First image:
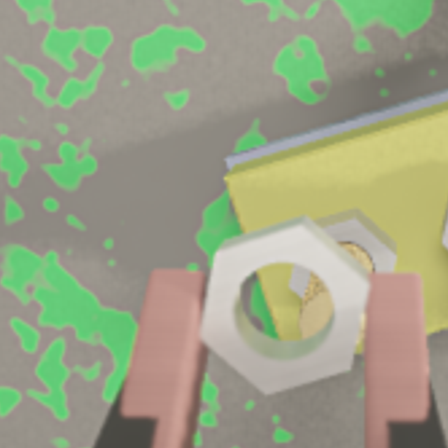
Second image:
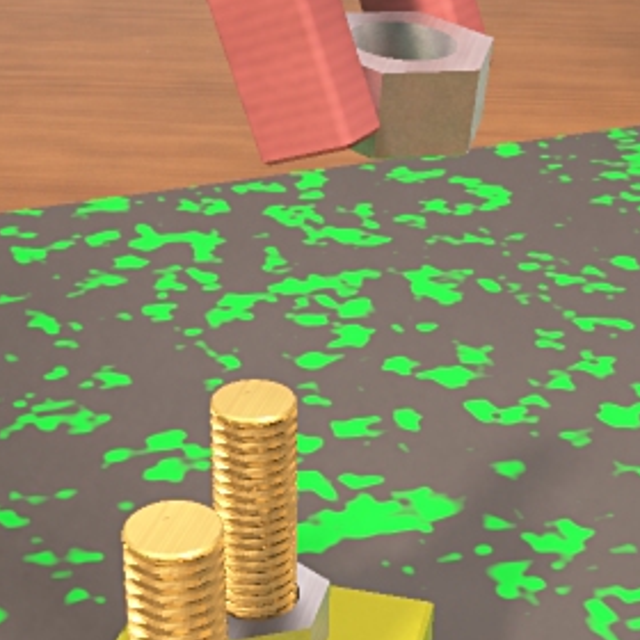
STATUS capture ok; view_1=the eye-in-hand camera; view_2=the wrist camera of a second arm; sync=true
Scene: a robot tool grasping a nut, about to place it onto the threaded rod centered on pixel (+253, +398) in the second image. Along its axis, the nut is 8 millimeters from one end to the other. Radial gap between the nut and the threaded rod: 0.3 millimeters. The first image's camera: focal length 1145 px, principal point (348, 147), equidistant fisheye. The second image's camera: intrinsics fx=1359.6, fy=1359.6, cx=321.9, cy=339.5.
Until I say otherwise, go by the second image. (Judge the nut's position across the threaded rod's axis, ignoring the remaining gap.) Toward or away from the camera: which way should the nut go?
Away from the camera

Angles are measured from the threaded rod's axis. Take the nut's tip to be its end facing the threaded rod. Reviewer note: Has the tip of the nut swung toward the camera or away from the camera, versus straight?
The tip has swung 6° away from the camera.

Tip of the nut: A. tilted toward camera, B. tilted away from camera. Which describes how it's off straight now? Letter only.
B

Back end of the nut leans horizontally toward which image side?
Right

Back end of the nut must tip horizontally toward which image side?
Left

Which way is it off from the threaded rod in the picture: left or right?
Right
